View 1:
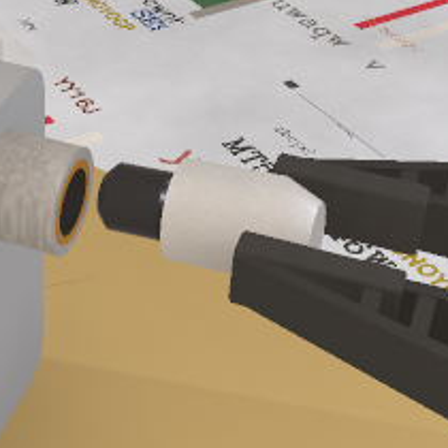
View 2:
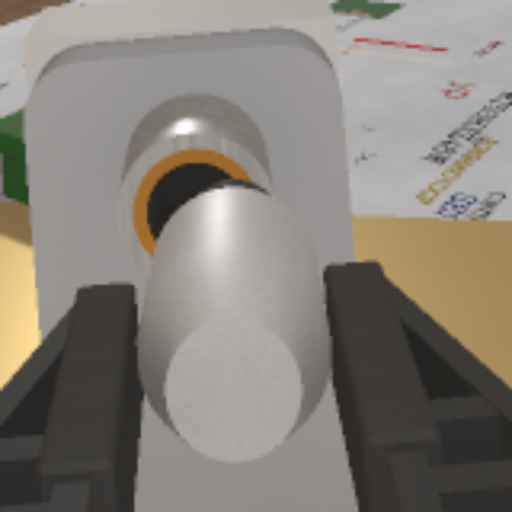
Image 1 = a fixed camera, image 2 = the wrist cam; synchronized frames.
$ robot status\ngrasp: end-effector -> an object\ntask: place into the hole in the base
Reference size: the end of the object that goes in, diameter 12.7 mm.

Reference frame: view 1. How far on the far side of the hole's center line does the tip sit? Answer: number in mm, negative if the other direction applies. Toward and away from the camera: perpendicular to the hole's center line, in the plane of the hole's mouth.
3.8

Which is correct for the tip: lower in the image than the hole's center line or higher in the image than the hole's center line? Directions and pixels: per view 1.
Higher

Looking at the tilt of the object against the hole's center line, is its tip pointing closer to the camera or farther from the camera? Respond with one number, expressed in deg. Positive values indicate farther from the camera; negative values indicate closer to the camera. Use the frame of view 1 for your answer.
4
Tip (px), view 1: [106, 194]
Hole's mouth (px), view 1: [73, 202]
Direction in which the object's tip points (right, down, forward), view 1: [-0.89, -0.17, 0.42]
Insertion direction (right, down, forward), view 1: [-0.91, -0.23, 0.35]
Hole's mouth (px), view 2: [196, 211]
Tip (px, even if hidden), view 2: [234, 226]
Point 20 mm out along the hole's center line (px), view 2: [195, 292]
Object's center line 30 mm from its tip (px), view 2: [233, 342]
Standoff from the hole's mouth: 4.7 mm
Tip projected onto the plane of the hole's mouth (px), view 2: [233, 209]
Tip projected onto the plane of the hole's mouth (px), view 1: [82, 188]
